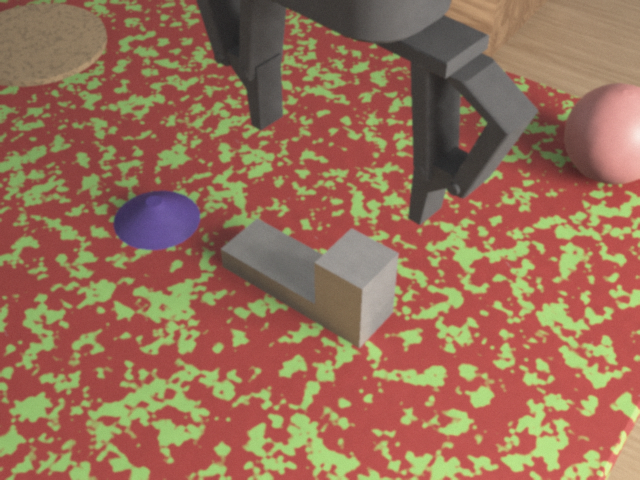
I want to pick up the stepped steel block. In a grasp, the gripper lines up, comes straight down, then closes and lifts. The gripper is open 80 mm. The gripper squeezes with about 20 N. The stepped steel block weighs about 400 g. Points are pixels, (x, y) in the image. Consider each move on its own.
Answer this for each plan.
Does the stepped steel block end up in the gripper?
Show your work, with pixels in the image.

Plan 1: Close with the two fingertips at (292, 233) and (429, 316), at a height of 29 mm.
Way in: clear.
The fingers overlap it by 12 mm from their tips.
Width at the pads: 26 mm
Once gripped, the pads press on it head-on.
Weight: about 400 g
Center of mass: (324, 279), 18 mm horizontally from the middle of where it's gripped
The pads can hold that.
Answer: Yes

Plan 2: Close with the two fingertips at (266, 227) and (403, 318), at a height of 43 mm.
Way in: clear.
Between the pads: nothing. They close 2 mm short of it.
Answer: No

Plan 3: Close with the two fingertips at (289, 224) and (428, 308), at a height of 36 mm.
Way in: clear.
The fingers overlap it by 5 mm from their tips.
Width at the pads: 26 mm
Once gripped, the pads press on it head-on.
Weight: about 400 g
Center of mass: (324, 279), 18 mm horizontally from the middle of where it's gripped
The pads can hold that.
Answer: Yes

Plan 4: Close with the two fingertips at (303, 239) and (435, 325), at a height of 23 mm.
Way in: clear.
The fingers overlap it by 18 mm from their tips.
Width at the pads: 26 mm
Once gripped, the pads press on it head-on.
Weight: about 400 g
Center of mass: (324, 279), 19 mm horizontally from the middle of where it's gripped
The pads can hold that.
Answer: Yes

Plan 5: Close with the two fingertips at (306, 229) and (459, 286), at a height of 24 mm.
Way in: clear.
The fingers overlap it by 17 mm from their tips.
They only catch its edge, so the first finger pushes it aside.
Answer: No
